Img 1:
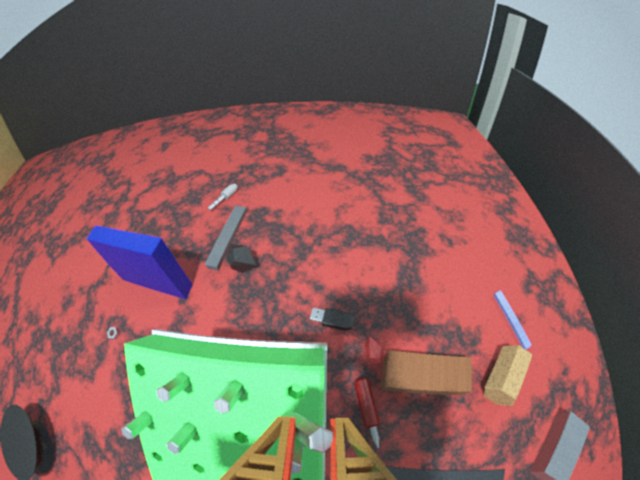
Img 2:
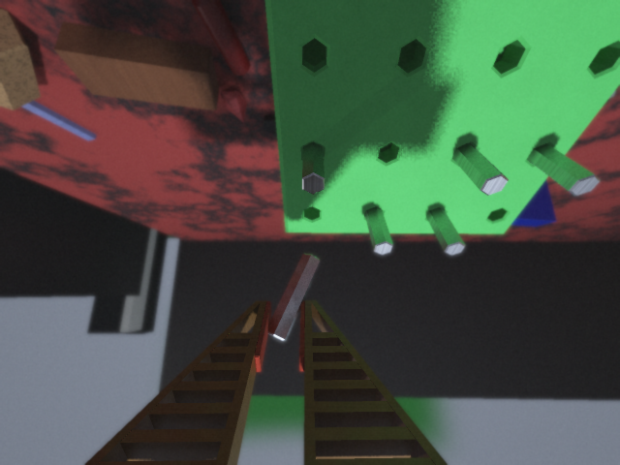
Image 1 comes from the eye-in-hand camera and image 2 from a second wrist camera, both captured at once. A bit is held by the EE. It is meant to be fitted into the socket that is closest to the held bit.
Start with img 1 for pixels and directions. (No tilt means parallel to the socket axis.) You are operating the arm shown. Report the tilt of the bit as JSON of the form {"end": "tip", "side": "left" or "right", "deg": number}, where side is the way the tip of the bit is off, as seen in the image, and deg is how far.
{"end": "tip", "side": "left", "deg": 19}

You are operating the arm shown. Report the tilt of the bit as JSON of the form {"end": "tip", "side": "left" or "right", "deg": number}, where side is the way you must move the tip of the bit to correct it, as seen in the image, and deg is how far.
{"end": "tip", "side": "right", "deg": 19}

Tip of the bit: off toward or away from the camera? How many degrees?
Away, 22°

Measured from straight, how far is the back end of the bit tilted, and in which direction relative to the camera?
22°, toward the camera

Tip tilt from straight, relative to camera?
22° away from the camera.
